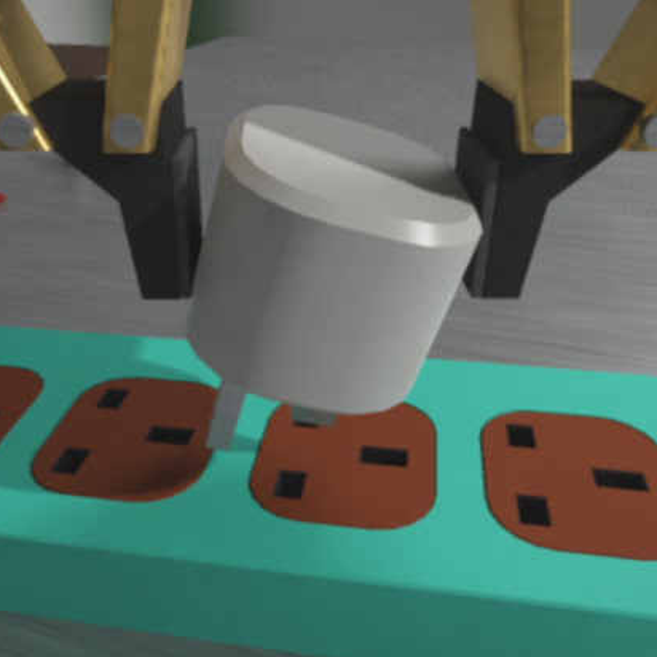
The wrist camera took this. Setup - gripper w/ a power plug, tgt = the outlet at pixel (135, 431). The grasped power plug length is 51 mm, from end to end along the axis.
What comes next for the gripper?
Swing the power plug's upper end 15 degrees left and 6 degrees farther from the camera, pivoting on its tip. Twist it 10 degrees clockwise, as seen from its upper end. Shift the power plug 27.2 mm left and 15.4 mm farther from the camera. Then guide it straight in.
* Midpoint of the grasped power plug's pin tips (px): (272, 410)
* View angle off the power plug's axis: 52 degrees
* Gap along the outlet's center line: 12.8 mm
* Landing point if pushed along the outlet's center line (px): (274, 463)
